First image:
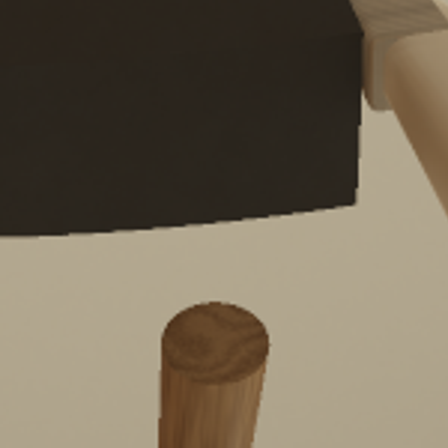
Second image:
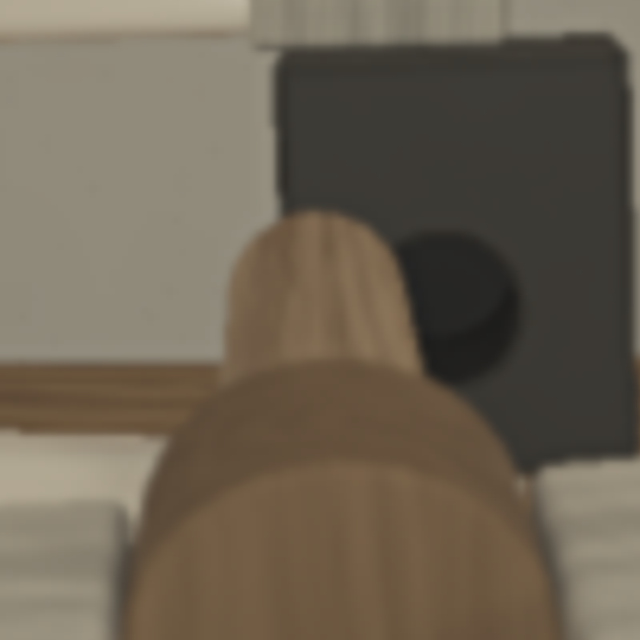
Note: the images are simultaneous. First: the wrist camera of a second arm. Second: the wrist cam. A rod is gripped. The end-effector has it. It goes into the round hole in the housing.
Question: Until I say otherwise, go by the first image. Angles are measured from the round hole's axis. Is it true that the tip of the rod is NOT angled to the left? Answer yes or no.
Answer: yes
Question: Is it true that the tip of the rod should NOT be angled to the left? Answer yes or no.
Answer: no
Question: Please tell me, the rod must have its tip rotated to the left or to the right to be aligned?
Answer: To the left.
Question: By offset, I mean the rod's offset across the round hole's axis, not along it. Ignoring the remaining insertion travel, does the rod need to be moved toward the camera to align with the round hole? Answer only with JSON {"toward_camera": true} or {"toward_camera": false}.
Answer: {"toward_camera": false}
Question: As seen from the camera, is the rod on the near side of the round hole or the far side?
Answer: near
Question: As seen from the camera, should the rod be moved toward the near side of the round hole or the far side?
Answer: far
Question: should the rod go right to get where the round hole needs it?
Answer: no
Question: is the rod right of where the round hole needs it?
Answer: yes
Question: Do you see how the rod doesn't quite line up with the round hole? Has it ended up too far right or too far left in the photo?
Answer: It's ended up too far right.
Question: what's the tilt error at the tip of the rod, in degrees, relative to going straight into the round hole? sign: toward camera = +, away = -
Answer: +4°
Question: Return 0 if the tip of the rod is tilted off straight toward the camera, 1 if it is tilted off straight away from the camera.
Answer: 0
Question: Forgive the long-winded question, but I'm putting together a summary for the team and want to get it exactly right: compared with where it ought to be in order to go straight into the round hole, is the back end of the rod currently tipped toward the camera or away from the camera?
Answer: Away
